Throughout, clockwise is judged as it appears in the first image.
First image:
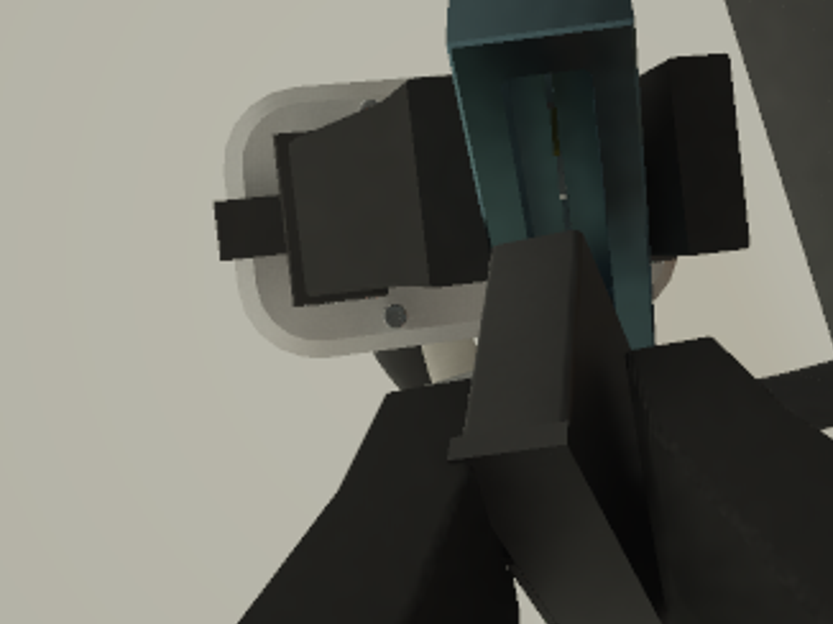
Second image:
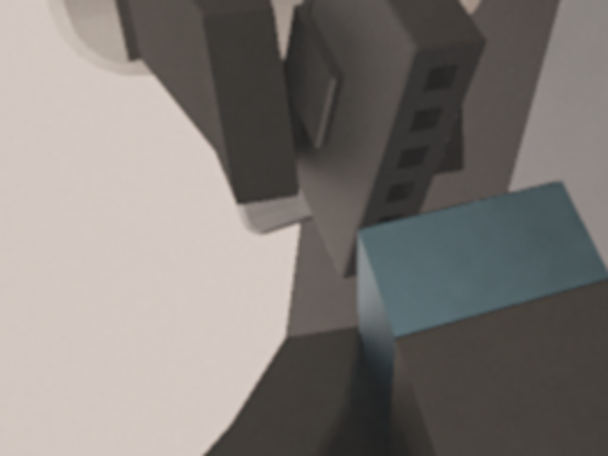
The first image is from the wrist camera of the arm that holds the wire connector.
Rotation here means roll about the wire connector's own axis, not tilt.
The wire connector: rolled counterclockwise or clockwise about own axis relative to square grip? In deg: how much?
counterclockwise, 12 degrees

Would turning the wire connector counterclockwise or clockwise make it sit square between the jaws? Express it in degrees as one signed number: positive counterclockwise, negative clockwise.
-12
